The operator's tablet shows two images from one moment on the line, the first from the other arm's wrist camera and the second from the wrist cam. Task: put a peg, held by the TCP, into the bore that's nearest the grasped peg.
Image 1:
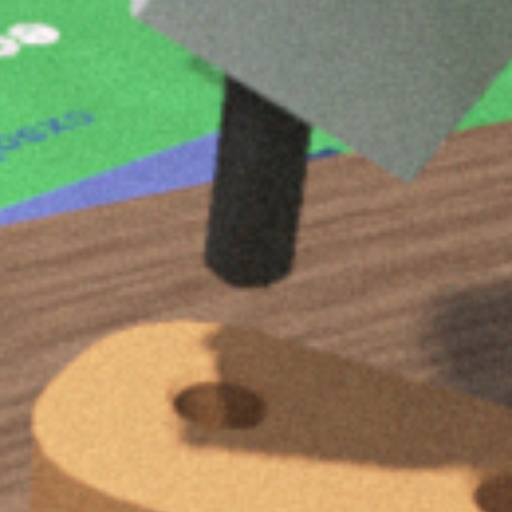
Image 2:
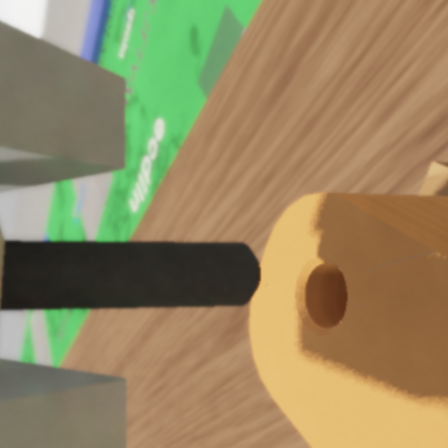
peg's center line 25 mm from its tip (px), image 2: (33, 275)
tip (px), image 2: (249, 274)
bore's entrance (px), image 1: (221, 398)
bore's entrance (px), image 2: (319, 295)
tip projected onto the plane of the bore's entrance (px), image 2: (327, 273)
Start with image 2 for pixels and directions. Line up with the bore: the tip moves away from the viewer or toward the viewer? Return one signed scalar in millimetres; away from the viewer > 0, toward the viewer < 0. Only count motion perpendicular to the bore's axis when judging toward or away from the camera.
1
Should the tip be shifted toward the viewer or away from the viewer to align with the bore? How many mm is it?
away, 1 mm
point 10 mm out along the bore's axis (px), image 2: (243, 296)
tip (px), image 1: (246, 275)
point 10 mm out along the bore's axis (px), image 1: (232, 291)
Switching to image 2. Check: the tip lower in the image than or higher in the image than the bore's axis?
higher
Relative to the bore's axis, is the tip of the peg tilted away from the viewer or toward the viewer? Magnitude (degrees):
away, 1.8°
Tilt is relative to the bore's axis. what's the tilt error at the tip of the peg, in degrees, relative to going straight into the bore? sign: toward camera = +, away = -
-1.8°
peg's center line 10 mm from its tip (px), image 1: (261, 164)
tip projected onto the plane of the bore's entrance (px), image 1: (235, 382)
